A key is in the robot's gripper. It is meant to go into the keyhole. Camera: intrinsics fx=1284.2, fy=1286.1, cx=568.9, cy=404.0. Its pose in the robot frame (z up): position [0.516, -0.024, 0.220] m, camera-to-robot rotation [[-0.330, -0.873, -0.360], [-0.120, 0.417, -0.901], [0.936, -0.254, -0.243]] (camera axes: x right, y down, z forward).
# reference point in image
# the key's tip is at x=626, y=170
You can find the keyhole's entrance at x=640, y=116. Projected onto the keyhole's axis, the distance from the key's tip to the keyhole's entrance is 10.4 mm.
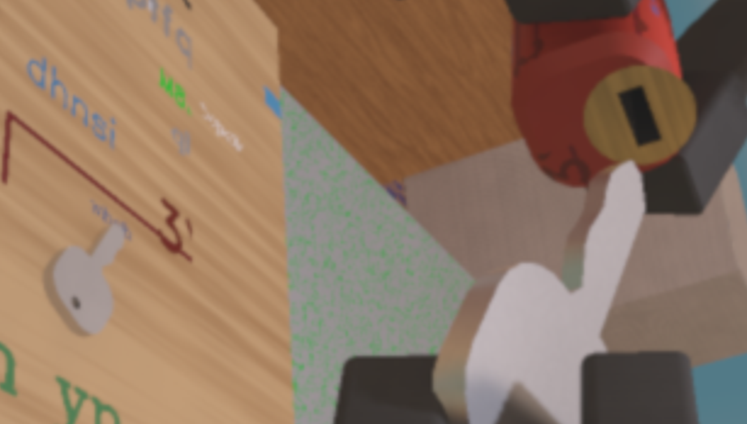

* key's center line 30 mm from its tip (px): x=553, y=358
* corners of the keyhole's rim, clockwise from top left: x=616, y=93, x=642, y=84, x=662, y=139, x=637, y=147
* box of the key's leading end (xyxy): [611, 159, 640, 180]
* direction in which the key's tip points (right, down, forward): [0.27, -0.74, 0.62]
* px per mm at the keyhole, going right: 8.4
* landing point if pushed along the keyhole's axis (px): x=620, y=122
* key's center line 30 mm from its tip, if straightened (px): x=643, y=342
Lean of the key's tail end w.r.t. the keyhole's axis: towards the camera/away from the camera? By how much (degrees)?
away, 4°
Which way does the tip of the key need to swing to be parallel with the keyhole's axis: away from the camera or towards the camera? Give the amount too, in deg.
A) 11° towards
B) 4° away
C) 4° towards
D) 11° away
B
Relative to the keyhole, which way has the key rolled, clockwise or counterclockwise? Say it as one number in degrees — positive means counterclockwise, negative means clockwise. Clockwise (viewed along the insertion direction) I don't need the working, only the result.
9
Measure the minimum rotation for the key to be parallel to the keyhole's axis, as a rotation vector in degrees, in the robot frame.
[17, 6, 0]
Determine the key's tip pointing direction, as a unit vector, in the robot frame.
[0.33, -0.90, 0.29]
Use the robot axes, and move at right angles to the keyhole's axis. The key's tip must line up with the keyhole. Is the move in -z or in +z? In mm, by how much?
+z, 2.4 mm
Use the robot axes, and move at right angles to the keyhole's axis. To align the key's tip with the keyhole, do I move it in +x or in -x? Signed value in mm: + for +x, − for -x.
0.0
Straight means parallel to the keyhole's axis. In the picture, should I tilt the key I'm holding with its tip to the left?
Yes
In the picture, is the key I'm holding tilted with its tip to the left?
No
